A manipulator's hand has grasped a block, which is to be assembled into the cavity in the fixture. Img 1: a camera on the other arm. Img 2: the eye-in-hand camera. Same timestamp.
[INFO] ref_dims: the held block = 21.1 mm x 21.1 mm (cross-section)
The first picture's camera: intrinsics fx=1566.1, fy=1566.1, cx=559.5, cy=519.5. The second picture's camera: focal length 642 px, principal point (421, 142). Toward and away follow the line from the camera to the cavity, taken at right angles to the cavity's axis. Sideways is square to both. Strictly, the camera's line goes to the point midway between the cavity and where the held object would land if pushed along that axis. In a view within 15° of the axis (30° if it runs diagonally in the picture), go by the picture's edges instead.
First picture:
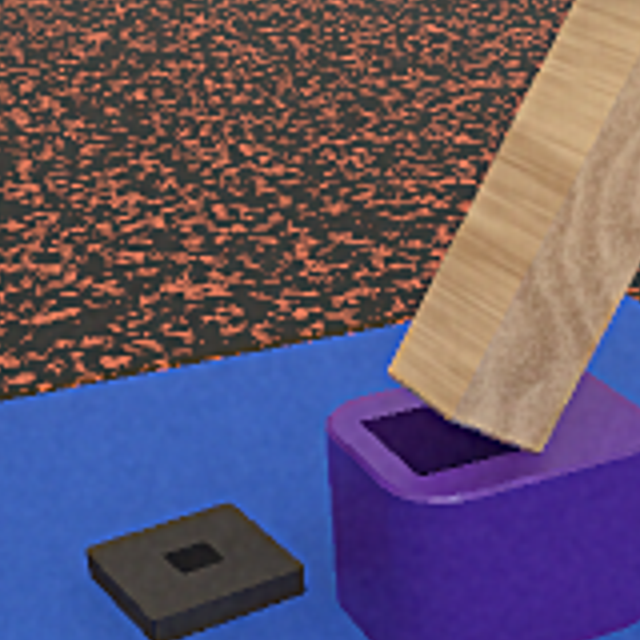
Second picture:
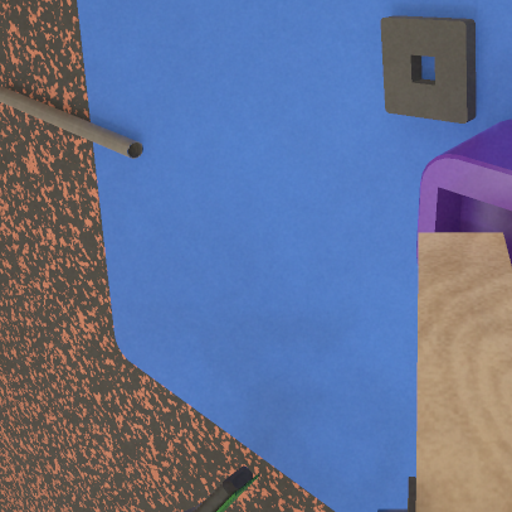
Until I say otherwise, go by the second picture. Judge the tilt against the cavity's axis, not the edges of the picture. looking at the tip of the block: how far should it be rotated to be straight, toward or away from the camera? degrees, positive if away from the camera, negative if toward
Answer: -23°

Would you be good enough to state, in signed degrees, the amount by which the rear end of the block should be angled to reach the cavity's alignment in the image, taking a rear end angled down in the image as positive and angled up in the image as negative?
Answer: -25°

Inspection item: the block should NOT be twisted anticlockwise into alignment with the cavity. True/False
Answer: True

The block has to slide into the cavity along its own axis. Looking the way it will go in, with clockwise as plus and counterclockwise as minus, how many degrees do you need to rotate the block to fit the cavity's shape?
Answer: +4°

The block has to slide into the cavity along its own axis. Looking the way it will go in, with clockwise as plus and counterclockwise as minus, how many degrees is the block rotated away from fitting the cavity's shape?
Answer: -4°

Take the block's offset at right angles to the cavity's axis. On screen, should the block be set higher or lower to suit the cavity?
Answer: higher

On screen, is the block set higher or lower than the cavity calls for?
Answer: lower

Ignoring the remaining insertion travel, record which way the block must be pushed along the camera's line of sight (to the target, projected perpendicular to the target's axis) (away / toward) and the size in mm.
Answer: Toward, 4.5 mm
